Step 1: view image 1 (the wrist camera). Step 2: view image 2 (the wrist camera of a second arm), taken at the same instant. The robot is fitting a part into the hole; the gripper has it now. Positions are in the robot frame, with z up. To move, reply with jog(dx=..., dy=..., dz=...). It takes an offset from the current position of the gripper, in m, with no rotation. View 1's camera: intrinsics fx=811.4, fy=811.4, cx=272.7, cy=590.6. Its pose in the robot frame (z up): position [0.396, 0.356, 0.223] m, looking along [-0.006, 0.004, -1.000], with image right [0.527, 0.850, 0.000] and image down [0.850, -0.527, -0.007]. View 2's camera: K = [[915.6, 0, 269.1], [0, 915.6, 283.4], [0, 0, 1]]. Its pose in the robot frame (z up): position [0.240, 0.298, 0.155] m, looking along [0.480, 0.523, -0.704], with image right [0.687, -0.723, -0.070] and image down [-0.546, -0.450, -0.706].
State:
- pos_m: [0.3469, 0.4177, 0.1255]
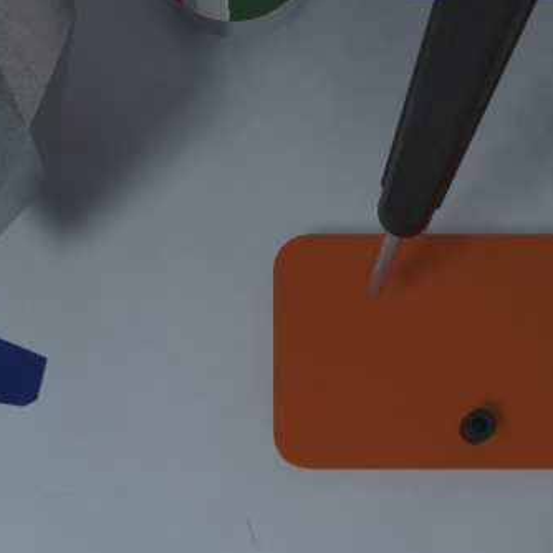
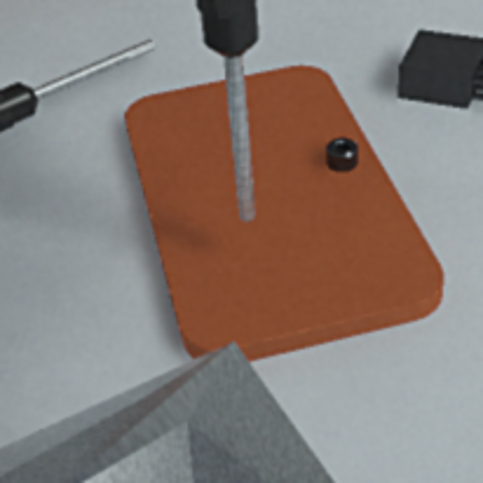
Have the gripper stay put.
jog(dx=0.0000, dy=0.0000, dz=0.0000)
